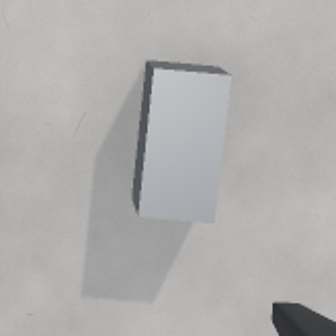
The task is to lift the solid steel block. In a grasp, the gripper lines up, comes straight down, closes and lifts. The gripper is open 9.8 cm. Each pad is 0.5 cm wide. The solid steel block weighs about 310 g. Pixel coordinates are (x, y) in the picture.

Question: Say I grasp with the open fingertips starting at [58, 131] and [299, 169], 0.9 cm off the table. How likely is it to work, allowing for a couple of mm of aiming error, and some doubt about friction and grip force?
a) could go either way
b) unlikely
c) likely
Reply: c
